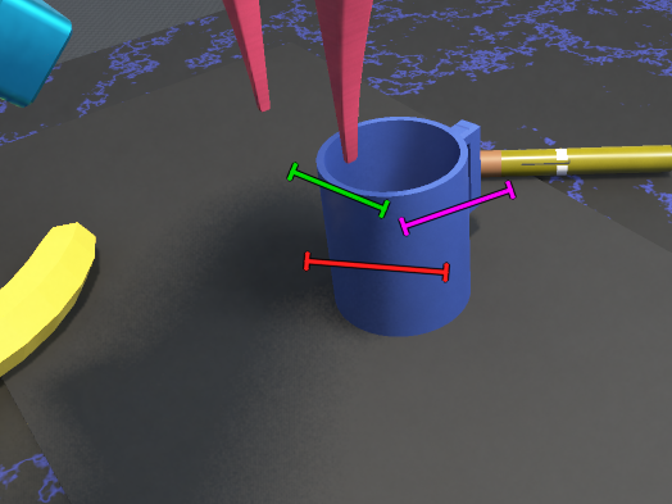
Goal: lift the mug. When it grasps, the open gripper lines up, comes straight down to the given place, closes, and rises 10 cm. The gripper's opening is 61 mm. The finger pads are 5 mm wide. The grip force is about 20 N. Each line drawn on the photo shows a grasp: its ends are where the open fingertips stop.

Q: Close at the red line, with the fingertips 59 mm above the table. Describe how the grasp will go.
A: The fingers miss it, and close on air.
